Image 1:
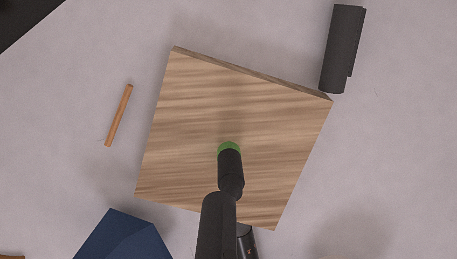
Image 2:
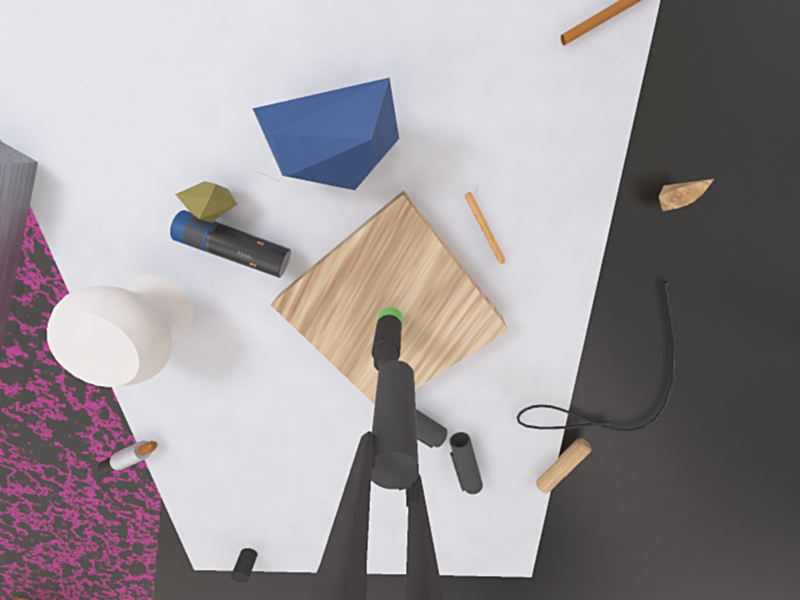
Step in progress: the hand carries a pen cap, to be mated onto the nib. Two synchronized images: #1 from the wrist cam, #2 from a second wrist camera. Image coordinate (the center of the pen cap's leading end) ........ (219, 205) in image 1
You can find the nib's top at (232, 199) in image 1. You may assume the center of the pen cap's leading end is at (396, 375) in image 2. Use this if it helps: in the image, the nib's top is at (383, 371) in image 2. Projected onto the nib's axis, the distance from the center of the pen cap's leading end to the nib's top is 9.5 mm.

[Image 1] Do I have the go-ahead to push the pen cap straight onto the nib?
No. Tilt the pen cap's rear end 2° right, pivoting on its leading end. Move the pen cap 7.4 mm right and 3.7 mm farther from the camera. Then guide it straight on.
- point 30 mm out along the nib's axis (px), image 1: (235, 236)
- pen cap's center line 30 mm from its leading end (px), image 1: (216, 245)
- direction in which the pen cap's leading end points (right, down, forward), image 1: [0.01, -0.39, 0.92]
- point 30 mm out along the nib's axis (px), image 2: (378, 411)
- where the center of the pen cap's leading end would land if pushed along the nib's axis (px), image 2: (396, 364)
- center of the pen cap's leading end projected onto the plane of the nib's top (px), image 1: (218, 195)
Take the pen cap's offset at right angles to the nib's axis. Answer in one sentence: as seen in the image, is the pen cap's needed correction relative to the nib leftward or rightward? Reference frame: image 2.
Its needed correction is leftward.
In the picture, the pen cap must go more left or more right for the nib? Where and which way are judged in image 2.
More left
